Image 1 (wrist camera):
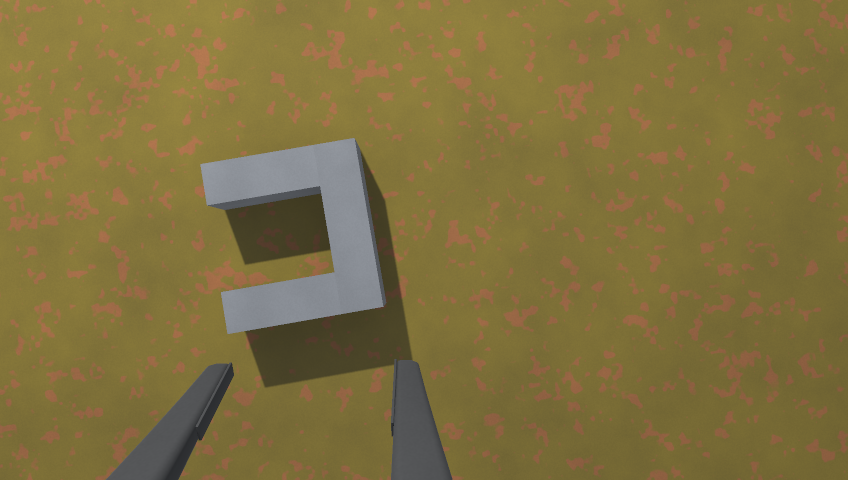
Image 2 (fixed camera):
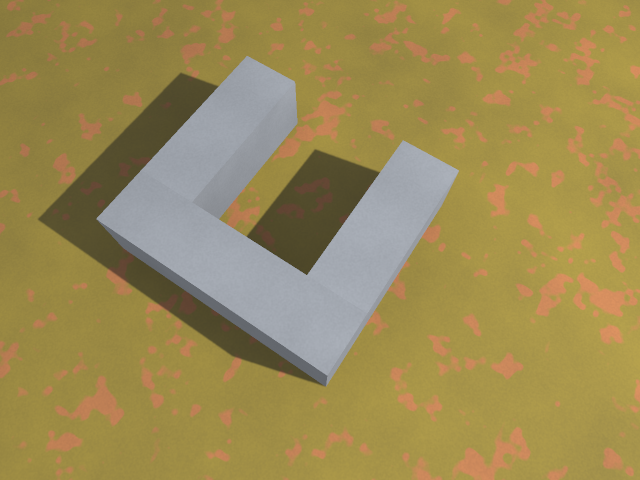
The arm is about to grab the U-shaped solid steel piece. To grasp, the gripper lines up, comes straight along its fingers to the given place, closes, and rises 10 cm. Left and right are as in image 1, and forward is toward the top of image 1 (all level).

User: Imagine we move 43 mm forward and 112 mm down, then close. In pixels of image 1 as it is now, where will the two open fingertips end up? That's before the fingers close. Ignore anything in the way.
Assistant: (307, 243) and (403, 242)

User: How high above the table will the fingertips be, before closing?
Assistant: 26 mm

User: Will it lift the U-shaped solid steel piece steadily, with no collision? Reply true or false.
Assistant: false
